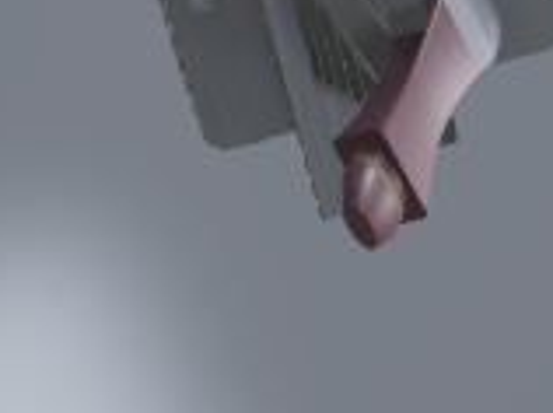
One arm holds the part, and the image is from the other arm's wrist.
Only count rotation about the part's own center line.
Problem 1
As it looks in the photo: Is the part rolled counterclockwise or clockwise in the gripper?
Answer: counterclockwise

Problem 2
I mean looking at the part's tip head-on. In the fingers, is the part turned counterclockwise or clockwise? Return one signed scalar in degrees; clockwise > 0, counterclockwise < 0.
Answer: -11

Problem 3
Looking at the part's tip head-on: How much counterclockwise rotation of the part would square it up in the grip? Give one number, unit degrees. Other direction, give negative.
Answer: -11
